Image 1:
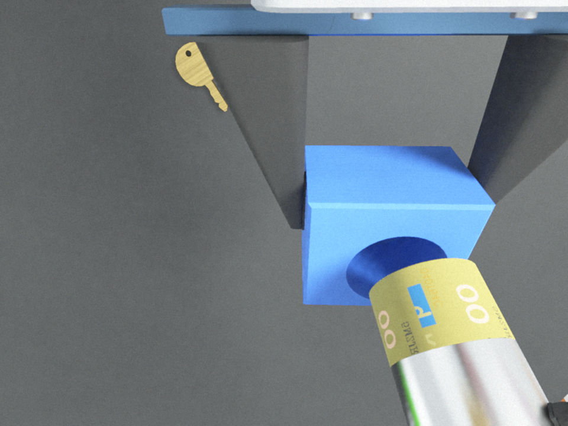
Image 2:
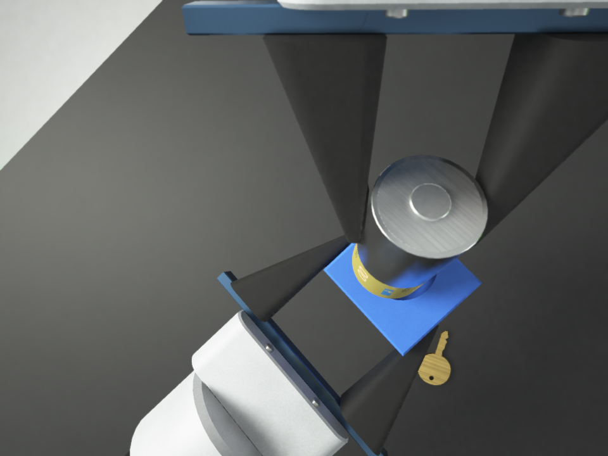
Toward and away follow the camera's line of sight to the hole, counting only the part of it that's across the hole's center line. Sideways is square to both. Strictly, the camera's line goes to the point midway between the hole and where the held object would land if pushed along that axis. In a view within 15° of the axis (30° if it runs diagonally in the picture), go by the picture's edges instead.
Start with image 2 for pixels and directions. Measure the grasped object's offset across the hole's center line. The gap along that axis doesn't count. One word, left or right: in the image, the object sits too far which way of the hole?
left

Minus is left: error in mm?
-6.5 mm

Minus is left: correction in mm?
6.5 mm

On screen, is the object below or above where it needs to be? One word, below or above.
above

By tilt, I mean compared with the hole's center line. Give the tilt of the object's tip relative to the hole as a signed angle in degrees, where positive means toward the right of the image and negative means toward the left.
-4°

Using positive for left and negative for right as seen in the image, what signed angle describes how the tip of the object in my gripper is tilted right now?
4°

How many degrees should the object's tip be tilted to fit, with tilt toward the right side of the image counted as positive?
4°

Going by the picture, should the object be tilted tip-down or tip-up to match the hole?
tip-up

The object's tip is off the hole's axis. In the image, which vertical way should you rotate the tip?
Up
